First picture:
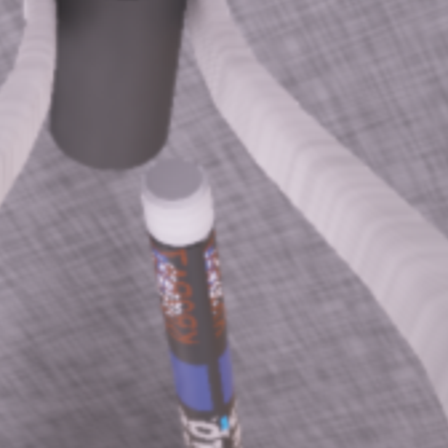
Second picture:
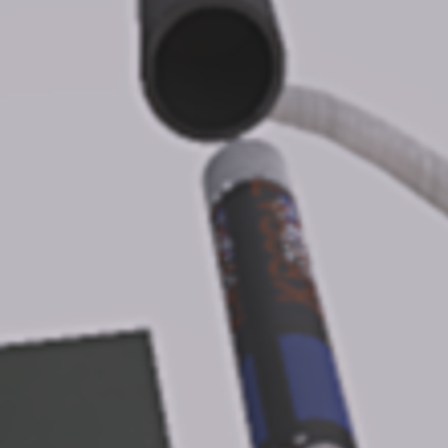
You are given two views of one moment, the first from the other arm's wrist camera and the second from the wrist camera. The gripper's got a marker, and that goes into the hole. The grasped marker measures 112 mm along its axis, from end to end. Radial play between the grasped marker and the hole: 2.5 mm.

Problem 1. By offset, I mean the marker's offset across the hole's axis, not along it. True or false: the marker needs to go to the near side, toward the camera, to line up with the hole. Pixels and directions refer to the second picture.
True

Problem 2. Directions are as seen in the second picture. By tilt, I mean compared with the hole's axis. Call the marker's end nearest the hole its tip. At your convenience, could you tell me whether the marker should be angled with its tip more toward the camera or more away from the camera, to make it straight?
Away

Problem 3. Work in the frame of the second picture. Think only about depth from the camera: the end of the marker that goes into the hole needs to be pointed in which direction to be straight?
Away from the camera

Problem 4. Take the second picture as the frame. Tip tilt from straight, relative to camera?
12° toward the camera.

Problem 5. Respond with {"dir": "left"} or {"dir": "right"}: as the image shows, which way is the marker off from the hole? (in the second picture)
{"dir": "right"}
